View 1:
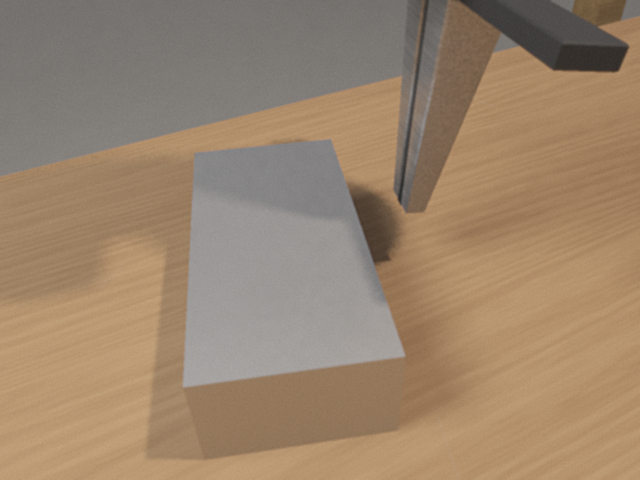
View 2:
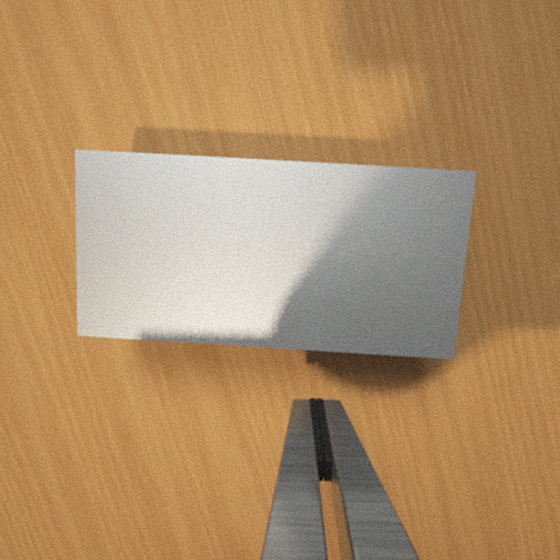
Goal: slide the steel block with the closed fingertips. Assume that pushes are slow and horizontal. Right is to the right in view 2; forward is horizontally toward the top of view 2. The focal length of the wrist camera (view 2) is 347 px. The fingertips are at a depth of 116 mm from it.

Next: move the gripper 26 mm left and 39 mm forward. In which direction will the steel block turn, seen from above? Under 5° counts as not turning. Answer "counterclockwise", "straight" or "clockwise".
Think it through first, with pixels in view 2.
The push goes from [315, 407] to [237, 290].
In view 2, it goes mostly up.
The center of mass is at [271, 254].
The push's line passes left of the center of mass.
Pushing up, left of the center of mass, turns it clockwise.
Answer: clockwise

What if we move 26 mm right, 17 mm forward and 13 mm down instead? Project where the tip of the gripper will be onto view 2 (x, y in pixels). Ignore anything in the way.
[386, 346]

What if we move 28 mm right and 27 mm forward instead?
[403, 329]

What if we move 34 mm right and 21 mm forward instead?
[420, 347]

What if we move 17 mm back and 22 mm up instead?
[320, 504]
